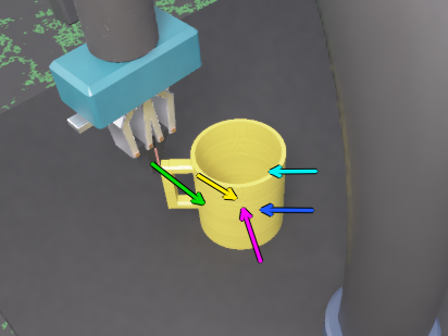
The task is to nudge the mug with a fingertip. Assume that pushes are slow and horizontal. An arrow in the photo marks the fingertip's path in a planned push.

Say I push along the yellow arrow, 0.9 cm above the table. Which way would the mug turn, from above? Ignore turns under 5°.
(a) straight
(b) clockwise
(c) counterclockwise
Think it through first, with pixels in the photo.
The push goes from [198, 175] to [234, 197].
In the photo, it goes mostly right.
The center of mass is at [233, 190]. Projected to the push's height, it's at [234, 209].
The push's line passes above the center of mass.
Pushing right, above the center of mass, turns it clockwise.
Answer: b
